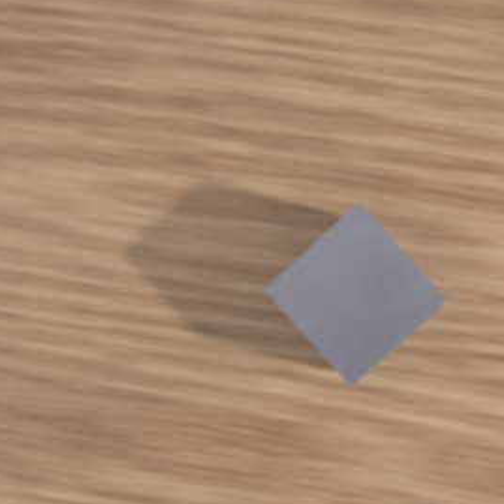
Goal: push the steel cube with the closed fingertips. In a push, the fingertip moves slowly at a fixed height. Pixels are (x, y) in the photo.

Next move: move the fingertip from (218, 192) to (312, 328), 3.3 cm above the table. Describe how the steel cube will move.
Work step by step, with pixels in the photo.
In the photo, it goes mostly down.
The center of mass is at (361, 299).
The push's line passes left of the center of mass.
Pushing down, left of the center of mass, turns it counterclockwise.
Answer: It slides, and turns counterclockwise by about 40° (seen from above).
